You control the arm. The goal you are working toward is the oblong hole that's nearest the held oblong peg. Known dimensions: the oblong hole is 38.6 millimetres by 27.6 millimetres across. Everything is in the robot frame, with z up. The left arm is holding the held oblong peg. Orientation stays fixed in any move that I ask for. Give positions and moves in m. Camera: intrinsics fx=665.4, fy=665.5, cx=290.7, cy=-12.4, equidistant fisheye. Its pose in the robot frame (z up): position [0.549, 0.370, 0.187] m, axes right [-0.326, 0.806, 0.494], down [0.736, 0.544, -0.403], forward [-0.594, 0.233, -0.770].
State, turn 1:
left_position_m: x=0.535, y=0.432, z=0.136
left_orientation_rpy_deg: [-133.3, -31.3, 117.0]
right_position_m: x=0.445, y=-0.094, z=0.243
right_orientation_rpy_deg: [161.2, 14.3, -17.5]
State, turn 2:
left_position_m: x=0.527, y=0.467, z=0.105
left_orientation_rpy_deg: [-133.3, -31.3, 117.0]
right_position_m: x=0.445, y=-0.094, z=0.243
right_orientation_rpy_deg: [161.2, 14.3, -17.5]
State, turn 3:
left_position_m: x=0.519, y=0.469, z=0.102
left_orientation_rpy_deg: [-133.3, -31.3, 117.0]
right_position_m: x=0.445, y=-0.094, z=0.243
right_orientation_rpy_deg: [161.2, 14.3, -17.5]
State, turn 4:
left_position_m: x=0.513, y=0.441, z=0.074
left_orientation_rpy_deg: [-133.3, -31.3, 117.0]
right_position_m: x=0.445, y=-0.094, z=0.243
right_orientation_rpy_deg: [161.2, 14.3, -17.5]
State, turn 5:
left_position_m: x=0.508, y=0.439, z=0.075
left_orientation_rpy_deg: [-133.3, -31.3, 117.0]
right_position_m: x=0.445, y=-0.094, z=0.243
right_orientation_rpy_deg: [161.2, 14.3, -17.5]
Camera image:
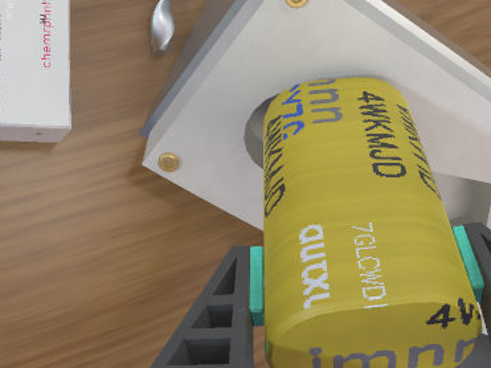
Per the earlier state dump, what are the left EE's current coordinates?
x=0.508, y=0.439, z=0.075

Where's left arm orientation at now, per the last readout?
[-133.3, -31.3, 117.0]

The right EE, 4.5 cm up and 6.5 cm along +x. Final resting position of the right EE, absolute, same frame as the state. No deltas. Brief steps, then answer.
Now at x=0.445, y=-0.094, z=0.243
Move by x=0.065, y=0.000, z=0.045
x: 0.445 + 0.065 = 0.510
y: -0.094 + 0.000 = -0.094
z: 0.243 + 0.045 = 0.288
So: x=0.510, y=-0.094, z=0.288
